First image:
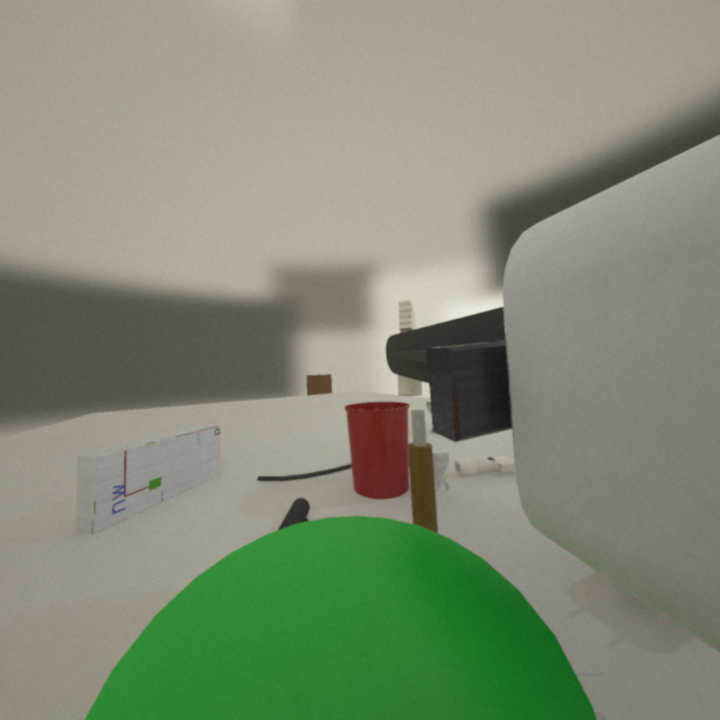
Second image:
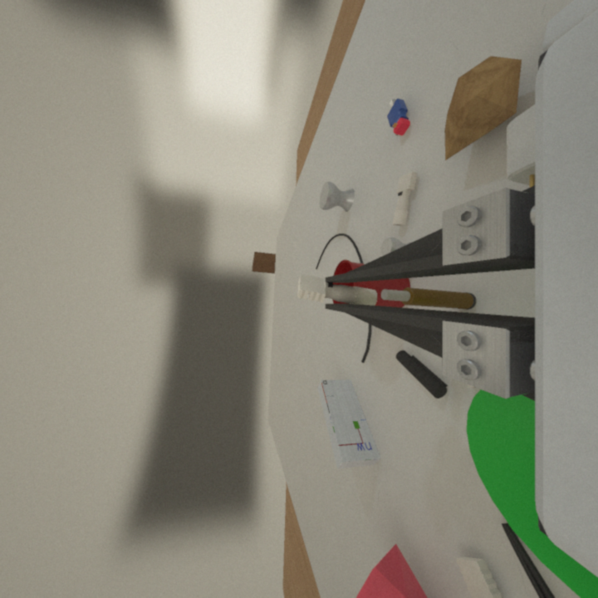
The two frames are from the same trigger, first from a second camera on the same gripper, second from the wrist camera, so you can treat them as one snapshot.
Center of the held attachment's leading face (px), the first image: [410, 395]
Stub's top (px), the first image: [417, 410]
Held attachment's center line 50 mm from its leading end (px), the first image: [407, 317]
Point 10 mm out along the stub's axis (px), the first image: [416, 393]
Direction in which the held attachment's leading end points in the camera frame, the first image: [-0.02, 0.97, -0.25]
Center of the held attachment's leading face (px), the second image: [372, 299]
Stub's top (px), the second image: [384, 294]
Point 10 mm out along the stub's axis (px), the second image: [372, 293]
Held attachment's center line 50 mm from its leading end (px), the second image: [308, 287]
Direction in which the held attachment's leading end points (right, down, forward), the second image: [0.98, 0.19, 0.07]
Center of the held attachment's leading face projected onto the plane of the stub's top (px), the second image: [383, 300]
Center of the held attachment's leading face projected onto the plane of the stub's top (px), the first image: [411, 411]
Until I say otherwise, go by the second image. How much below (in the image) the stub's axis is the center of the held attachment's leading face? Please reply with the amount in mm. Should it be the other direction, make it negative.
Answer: 4.4
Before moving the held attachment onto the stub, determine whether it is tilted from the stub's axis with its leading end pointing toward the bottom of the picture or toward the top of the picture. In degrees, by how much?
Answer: Down, 7°
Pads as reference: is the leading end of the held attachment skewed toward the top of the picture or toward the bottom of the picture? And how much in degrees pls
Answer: Down, 11°
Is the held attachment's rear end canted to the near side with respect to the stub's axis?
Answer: No
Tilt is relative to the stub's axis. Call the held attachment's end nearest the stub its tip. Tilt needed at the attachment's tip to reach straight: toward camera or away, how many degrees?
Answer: Away, 9°
